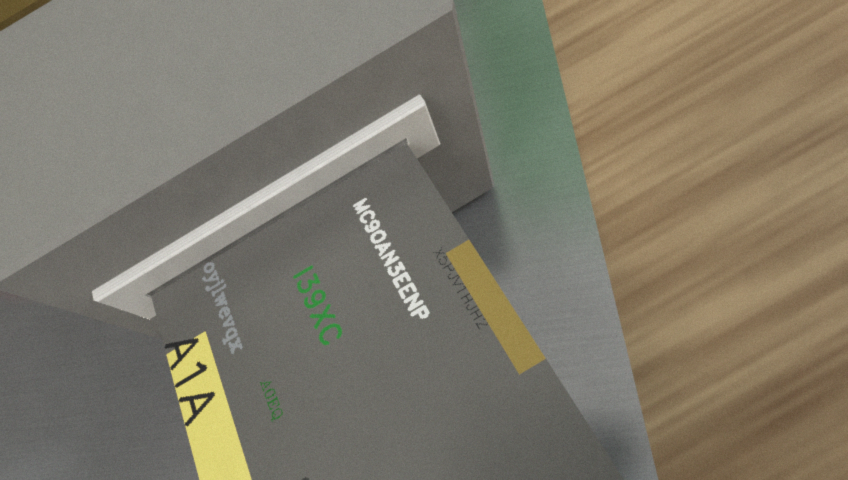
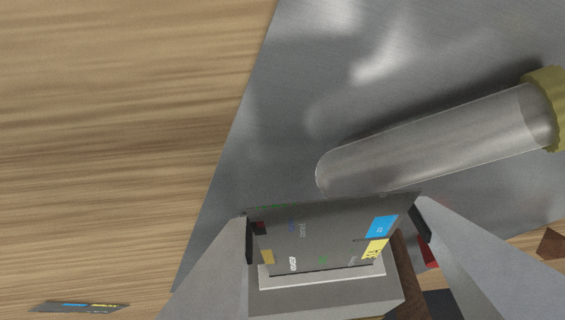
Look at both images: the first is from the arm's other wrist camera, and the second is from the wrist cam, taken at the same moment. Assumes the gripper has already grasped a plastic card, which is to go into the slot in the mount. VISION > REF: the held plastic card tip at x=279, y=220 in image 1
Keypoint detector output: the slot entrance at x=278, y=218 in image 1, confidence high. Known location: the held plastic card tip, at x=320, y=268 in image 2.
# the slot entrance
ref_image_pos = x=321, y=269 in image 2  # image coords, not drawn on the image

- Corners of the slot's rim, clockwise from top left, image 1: x=149, y=293, x=403, y=140, x=405, y=145, x=156, y=295
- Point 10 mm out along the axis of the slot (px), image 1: x=297, y=261
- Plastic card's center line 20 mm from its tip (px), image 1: x=319, y=311
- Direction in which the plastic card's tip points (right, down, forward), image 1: [-0.46, -0.77, 0.44]
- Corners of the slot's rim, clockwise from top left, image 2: x=270, y=273, x=371, y=261, x=371, y=264, x=270, y=276
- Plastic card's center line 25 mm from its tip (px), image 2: x=323, y=255
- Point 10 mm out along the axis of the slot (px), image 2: x=321, y=264
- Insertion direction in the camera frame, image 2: [0.05, 0.51, 0.86]
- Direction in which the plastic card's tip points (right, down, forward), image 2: [0.04, 0.51, 0.86]
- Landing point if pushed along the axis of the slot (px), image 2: x=320, y=269
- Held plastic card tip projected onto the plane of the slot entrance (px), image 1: x=279, y=218
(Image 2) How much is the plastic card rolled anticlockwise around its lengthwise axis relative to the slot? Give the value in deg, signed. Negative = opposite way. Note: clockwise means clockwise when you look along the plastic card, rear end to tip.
0.0
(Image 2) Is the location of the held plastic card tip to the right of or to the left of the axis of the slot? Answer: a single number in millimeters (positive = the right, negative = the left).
-0.1
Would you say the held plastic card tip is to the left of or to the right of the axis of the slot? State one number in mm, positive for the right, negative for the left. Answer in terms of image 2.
-0.1
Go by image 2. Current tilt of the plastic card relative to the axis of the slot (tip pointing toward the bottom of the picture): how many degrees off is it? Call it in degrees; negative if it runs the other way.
+0.1
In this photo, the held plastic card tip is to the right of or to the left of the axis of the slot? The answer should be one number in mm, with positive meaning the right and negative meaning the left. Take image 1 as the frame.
+0.1
